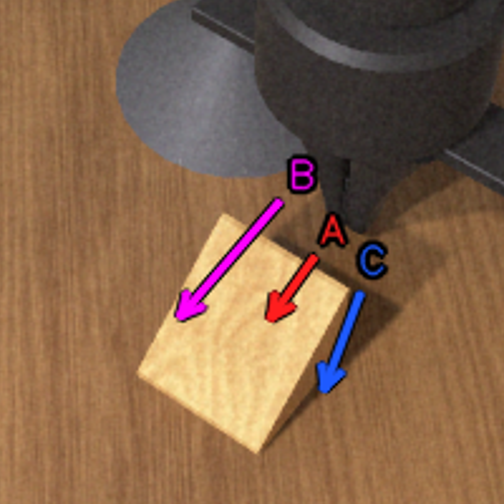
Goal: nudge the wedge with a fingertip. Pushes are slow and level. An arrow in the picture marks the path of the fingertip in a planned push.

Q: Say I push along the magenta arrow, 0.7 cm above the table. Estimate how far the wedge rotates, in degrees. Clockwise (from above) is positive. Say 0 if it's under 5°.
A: -53
